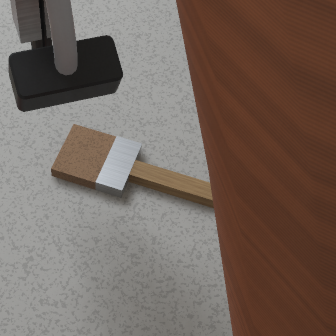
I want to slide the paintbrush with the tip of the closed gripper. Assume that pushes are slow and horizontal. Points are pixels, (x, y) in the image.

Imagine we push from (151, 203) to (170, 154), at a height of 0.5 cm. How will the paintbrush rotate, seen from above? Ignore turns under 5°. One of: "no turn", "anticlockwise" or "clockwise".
anticlockwise
